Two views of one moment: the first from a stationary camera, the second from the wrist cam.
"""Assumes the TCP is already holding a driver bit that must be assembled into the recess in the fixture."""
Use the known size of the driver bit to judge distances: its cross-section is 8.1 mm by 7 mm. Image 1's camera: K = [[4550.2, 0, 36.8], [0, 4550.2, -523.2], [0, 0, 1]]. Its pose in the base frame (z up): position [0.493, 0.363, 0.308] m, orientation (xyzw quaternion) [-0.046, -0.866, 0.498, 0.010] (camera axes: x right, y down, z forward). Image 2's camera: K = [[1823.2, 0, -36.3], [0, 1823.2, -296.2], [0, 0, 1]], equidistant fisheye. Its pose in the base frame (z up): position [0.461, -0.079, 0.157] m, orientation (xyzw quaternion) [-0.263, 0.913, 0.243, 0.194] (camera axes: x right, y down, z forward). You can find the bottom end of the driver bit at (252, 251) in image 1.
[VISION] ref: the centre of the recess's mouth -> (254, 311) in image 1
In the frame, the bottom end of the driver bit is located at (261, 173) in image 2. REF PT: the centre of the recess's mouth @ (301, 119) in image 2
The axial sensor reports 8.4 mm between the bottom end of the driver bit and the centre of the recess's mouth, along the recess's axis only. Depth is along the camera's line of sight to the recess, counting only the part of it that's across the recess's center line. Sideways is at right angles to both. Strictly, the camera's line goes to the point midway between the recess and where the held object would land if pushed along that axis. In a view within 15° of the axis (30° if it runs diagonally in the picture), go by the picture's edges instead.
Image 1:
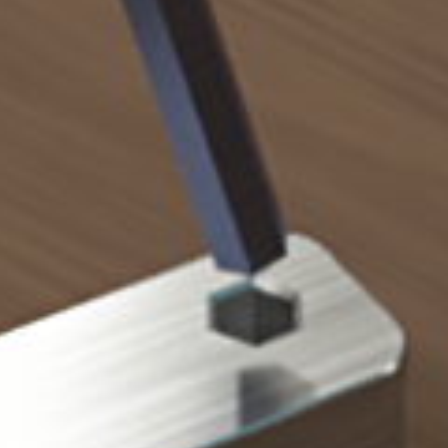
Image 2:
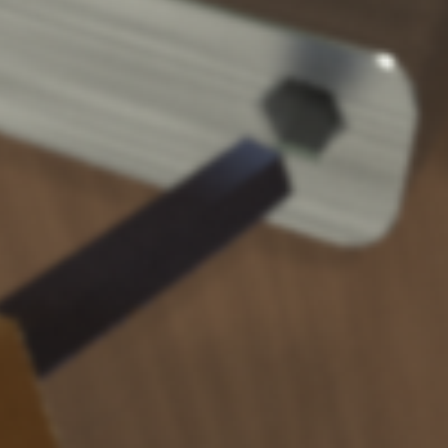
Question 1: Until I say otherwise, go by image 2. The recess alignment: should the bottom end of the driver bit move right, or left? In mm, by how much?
Right, 0.4 mm

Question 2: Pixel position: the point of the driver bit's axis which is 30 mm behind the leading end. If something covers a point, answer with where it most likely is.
(53, 318)

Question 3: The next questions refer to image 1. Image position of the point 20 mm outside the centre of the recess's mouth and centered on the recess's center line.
(253, 146)

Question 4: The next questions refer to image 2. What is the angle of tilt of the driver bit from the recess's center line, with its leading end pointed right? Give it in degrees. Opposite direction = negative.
14

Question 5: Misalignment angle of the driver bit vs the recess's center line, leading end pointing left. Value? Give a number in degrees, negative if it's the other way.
-14

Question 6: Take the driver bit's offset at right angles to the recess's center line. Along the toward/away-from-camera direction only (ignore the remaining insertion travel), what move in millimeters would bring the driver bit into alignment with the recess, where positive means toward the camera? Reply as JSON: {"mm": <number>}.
{"mm": 1.2}

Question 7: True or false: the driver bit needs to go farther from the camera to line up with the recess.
False

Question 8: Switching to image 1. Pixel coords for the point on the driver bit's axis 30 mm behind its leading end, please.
(171, 16)

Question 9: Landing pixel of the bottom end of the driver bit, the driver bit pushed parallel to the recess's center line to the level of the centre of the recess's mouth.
(253, 320)

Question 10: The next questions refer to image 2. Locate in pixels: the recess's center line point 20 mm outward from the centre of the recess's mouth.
(223, 239)

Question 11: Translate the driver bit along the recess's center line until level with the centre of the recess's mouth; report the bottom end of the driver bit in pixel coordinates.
(292, 125)

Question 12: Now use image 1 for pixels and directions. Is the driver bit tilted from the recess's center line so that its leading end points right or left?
Right

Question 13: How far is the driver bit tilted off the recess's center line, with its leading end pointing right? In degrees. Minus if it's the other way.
14

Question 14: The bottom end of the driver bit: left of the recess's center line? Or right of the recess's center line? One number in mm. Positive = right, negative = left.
-0.2
